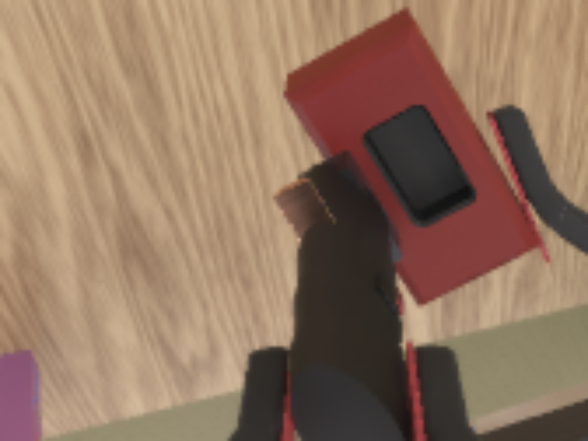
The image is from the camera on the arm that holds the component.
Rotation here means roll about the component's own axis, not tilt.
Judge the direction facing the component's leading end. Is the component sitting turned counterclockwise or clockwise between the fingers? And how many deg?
Clockwise, 28°
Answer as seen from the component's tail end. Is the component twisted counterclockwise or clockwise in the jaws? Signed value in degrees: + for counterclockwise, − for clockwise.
+28
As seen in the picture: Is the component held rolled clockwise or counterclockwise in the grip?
Counterclockwise
